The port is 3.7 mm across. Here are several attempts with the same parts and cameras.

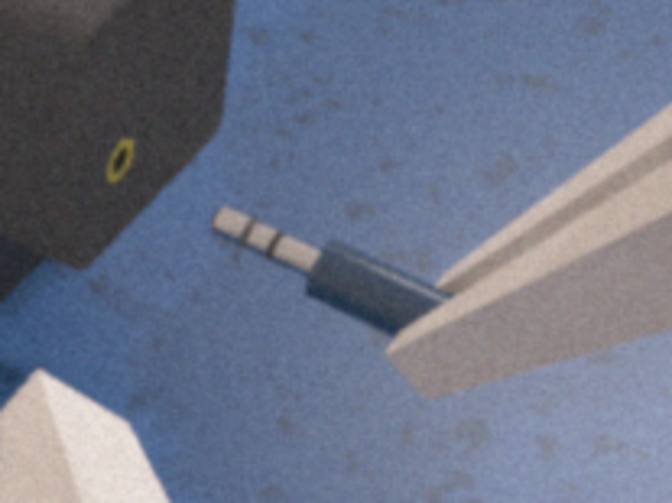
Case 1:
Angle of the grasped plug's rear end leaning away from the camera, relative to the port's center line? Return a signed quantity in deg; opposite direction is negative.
0
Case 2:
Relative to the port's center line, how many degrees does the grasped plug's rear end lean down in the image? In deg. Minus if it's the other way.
0
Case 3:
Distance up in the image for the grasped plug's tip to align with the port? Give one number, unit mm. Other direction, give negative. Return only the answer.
1.4
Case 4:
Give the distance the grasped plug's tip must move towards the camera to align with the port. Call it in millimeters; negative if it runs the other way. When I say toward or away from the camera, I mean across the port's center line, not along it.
1.4
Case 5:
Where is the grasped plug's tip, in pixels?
(215, 218)
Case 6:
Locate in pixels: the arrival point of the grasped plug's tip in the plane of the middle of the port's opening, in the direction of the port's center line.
(119, 172)

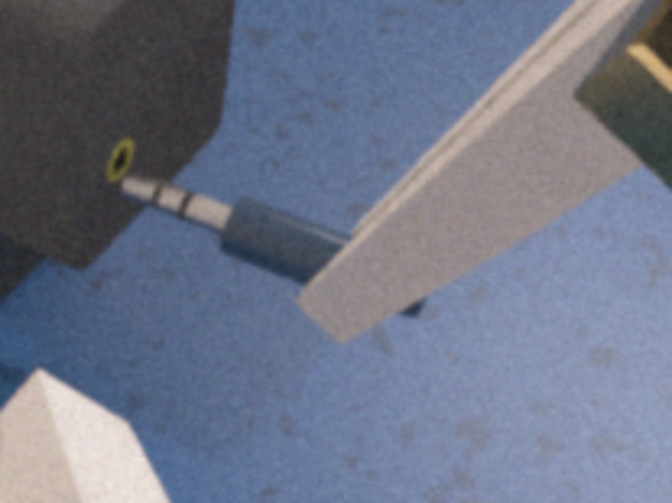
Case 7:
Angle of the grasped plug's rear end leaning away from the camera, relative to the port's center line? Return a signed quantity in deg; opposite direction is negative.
4
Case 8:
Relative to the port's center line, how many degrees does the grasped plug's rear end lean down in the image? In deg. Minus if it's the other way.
-4
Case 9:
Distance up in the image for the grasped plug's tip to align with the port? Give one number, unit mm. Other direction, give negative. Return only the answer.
2.0
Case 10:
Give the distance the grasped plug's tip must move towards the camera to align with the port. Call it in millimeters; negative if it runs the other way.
-2.1
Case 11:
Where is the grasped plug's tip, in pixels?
(125, 181)
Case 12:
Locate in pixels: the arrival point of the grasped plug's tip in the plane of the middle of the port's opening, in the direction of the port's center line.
(106, 172)

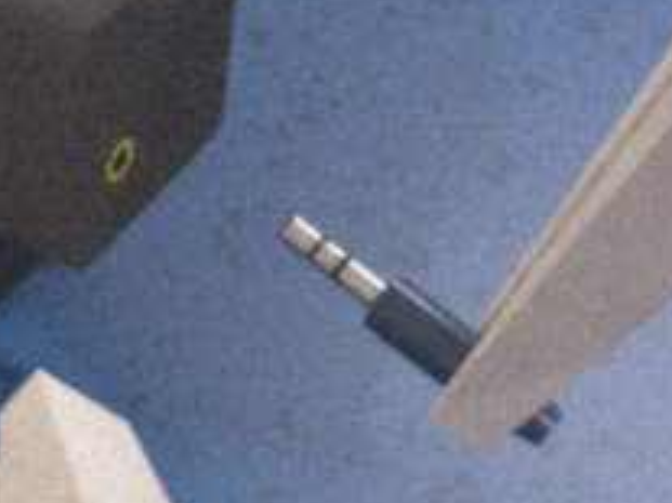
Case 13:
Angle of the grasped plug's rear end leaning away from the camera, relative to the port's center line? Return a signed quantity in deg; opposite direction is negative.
3
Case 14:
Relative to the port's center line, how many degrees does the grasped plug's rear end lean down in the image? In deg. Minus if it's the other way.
12
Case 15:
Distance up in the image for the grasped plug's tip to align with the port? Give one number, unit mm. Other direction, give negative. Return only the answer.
-1.3
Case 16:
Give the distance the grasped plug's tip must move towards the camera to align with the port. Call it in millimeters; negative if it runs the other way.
0.8
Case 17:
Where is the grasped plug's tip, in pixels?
(286, 225)
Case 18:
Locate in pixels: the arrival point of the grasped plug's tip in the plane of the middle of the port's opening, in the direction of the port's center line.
(127, 151)

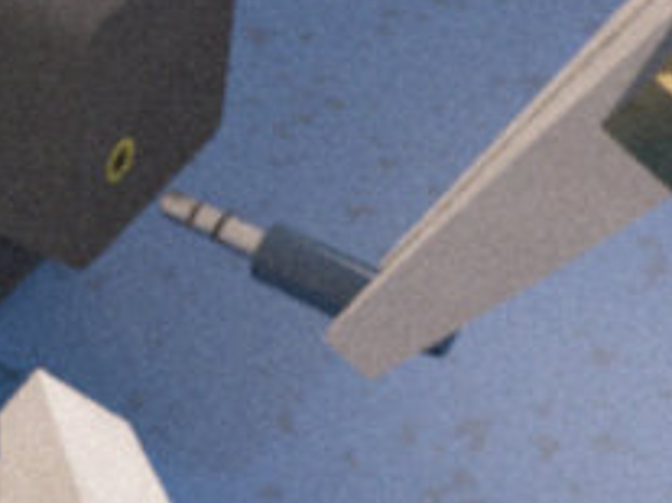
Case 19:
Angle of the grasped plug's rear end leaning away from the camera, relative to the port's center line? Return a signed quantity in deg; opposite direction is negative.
-2
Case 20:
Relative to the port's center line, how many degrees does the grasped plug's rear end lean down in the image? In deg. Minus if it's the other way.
1
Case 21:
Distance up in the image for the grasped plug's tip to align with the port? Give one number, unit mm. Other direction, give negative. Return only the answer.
2.1
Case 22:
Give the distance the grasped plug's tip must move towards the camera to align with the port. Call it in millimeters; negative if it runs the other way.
-1.3
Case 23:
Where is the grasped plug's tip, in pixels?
(164, 200)
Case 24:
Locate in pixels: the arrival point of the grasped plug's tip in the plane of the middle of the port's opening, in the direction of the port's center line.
(109, 174)

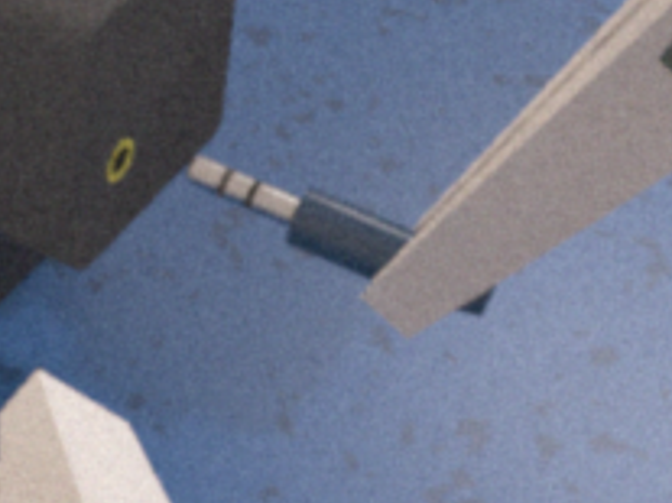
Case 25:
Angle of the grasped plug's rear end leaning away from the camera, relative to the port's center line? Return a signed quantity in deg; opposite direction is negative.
7
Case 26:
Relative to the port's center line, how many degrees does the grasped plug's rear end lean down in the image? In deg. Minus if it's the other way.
-1
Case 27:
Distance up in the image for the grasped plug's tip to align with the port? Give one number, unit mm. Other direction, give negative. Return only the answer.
-2.7
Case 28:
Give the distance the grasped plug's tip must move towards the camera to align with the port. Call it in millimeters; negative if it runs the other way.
-0.4
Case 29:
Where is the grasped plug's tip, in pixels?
(190, 167)
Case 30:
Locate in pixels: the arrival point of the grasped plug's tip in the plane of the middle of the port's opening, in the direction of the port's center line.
(128, 138)

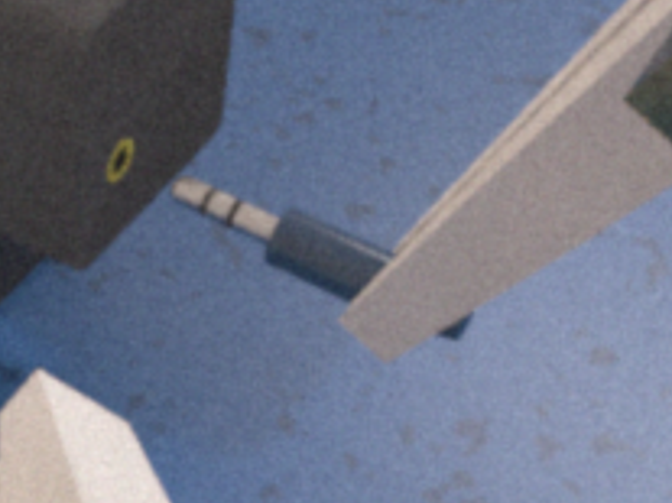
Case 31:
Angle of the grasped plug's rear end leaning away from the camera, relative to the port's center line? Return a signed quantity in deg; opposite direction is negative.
0
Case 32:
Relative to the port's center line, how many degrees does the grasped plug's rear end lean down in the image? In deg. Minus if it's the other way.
0
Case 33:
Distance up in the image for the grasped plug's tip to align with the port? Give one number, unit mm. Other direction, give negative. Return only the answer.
0.0
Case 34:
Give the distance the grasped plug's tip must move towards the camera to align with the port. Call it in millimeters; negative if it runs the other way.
0.0
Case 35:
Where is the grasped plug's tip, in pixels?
(176, 186)
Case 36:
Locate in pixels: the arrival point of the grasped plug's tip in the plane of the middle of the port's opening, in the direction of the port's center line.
(120, 160)
